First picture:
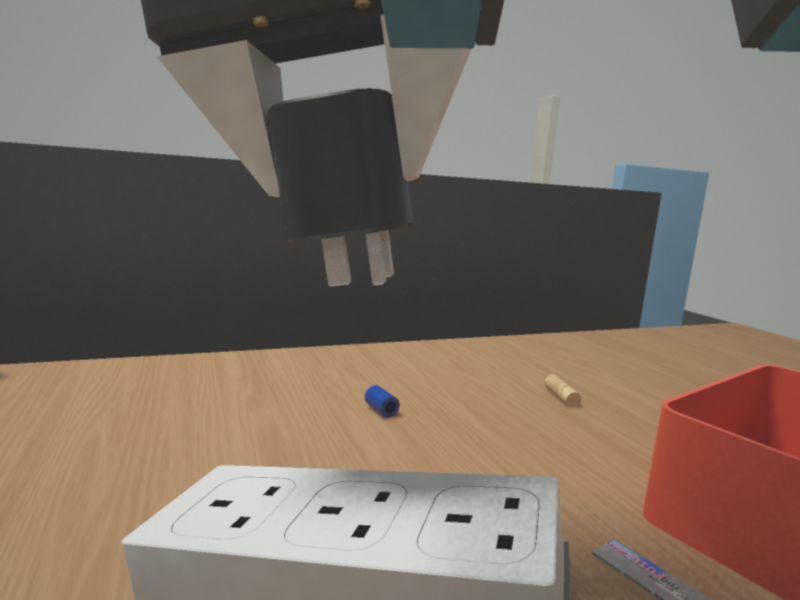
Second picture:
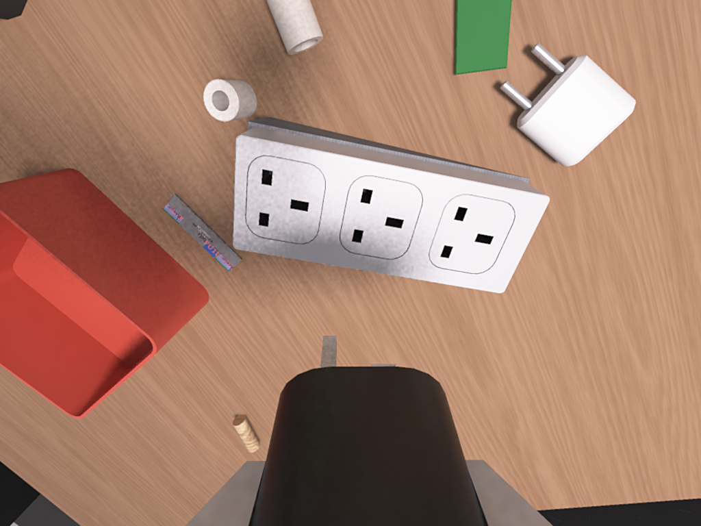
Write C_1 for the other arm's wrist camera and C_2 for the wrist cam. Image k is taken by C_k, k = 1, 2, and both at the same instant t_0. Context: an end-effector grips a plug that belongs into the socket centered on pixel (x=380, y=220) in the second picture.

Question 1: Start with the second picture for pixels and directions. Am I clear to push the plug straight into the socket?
No. Twist the plug 11 deg clockwise, as seen from its back end. Move the plug 14.4 mm right and 16.9 mm closer to the camera. Then guide it straight in.
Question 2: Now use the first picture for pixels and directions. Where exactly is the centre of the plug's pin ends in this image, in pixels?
(359, 282)
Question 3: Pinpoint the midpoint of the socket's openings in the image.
(348, 511)
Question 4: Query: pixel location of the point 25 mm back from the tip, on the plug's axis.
(350, 215)
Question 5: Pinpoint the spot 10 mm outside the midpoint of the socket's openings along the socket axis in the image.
(344, 486)
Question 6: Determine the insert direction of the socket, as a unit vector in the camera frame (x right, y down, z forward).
[0.13, 0.98, 0.15]
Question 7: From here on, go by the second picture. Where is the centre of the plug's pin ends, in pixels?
(360, 367)
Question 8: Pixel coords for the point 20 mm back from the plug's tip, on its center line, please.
(362, 422)
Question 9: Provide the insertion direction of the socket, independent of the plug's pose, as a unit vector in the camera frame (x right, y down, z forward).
[0.00, -0.49, 0.87]
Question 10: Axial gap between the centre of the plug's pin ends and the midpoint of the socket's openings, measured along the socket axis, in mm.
82.0 mm
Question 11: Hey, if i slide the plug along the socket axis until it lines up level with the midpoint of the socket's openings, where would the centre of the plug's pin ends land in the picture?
(356, 252)
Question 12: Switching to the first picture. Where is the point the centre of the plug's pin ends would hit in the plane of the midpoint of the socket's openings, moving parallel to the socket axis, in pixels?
(387, 483)
